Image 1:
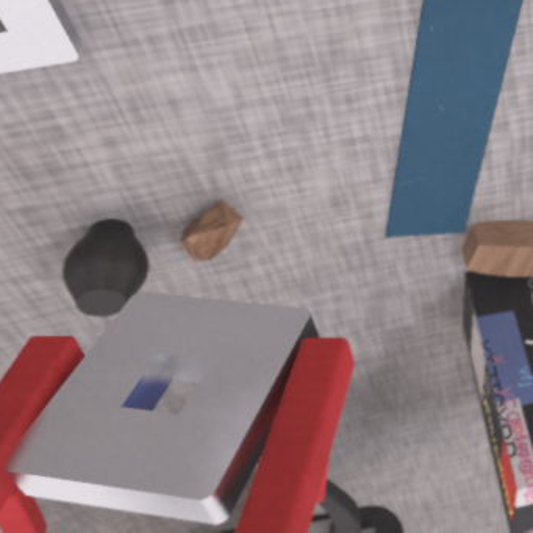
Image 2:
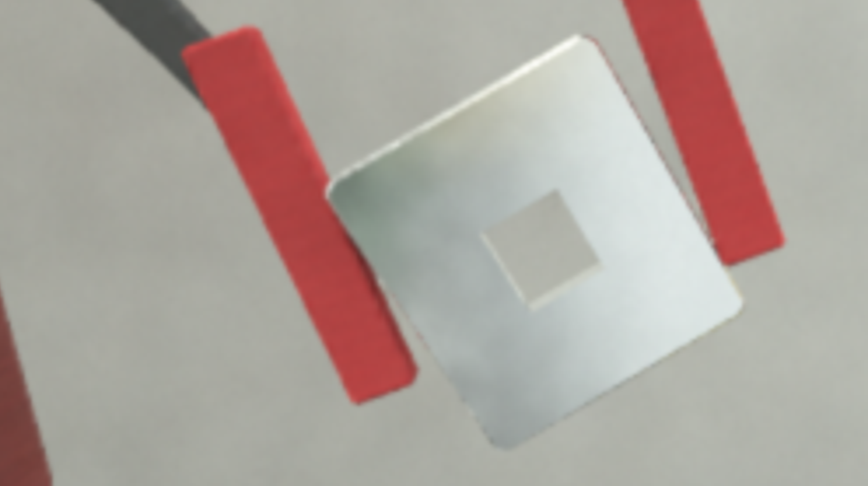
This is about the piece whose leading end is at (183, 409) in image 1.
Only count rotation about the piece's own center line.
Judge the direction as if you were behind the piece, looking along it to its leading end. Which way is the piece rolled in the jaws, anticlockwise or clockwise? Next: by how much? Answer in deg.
Clockwise, 9°
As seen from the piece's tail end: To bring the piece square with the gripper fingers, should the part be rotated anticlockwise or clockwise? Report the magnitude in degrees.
Anticlockwise, 9°
